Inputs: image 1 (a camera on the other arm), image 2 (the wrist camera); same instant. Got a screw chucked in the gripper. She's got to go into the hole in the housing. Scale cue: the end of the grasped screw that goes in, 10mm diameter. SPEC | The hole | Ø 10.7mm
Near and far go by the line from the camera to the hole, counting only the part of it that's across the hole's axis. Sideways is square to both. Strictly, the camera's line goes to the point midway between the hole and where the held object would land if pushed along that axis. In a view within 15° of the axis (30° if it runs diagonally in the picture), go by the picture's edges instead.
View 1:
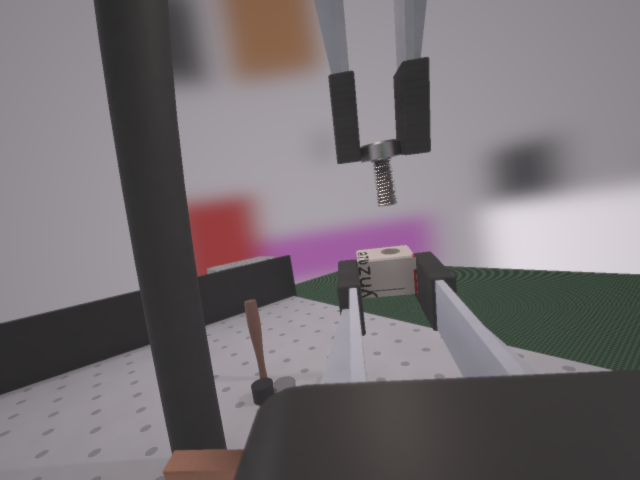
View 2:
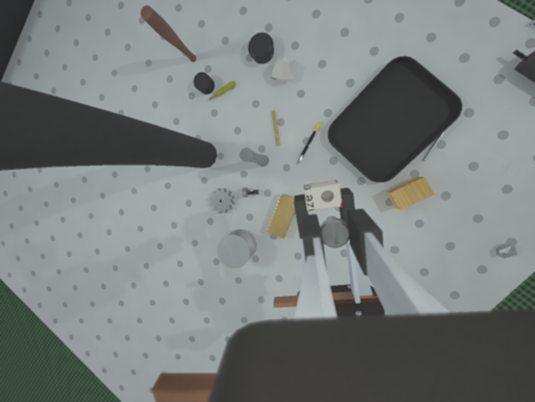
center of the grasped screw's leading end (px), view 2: [331, 221]
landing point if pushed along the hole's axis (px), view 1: [391, 259]

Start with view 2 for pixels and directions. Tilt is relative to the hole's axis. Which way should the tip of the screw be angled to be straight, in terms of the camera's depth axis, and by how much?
Toward the camera, 3.8°

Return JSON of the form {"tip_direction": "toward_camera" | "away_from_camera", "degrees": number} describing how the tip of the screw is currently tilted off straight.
{"tip_direction": "away_from_camera", "degrees": 3.8}
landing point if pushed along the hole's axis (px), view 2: [328, 211]

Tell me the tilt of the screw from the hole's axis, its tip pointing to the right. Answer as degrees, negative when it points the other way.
1.7

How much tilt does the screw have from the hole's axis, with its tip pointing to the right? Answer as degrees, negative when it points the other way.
1.7

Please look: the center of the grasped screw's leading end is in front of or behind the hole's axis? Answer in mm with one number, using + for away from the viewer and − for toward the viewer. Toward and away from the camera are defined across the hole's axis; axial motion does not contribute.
13
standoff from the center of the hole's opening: 28 mm
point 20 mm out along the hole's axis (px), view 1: [387, 216]
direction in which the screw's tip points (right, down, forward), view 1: [0.18, 0.96, 0.19]
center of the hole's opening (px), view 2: [327, 196]
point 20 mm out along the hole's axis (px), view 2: [330, 202]
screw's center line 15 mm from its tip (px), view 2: [333, 227]
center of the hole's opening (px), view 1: [390, 251]
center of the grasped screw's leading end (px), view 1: [387, 204]
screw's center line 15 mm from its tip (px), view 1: [383, 174]

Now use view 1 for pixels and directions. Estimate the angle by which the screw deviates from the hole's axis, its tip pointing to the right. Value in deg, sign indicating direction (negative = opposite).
2.9

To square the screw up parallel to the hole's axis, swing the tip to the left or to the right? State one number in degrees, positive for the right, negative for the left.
-2.9
